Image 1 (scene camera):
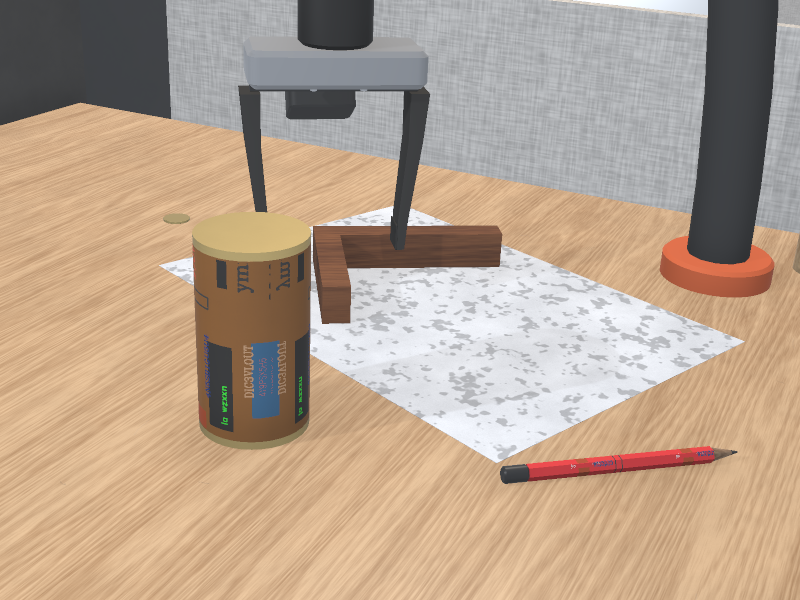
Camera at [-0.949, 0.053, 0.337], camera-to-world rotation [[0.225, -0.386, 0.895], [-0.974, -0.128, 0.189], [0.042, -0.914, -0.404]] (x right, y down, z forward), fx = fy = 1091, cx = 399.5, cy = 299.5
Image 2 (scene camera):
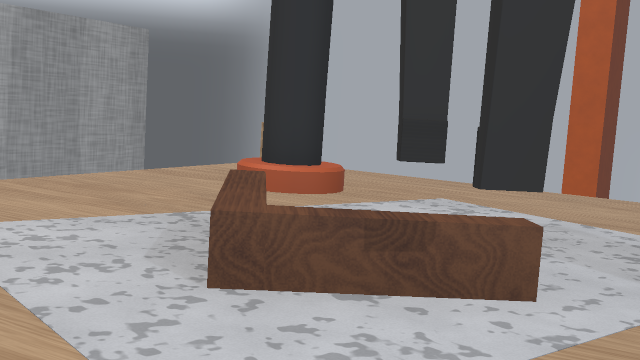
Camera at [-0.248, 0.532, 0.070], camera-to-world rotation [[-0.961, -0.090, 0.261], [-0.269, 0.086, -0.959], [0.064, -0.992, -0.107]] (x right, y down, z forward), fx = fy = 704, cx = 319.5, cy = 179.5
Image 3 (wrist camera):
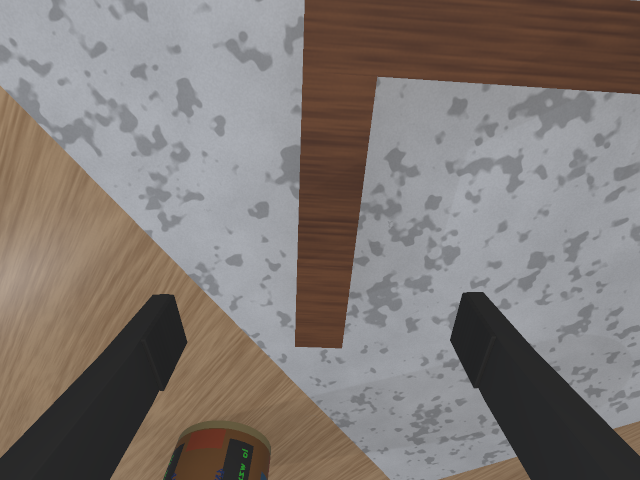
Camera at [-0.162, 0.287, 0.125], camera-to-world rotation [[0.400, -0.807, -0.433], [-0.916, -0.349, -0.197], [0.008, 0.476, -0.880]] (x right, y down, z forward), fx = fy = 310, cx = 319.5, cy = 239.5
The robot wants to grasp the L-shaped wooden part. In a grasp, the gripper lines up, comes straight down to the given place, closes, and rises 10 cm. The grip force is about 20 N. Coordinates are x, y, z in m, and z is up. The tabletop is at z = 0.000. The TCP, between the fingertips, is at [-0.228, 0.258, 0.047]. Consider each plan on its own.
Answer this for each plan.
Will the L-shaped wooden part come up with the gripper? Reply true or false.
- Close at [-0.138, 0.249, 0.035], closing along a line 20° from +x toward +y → false
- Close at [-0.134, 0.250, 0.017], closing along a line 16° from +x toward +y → true
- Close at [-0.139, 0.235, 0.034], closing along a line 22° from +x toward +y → false
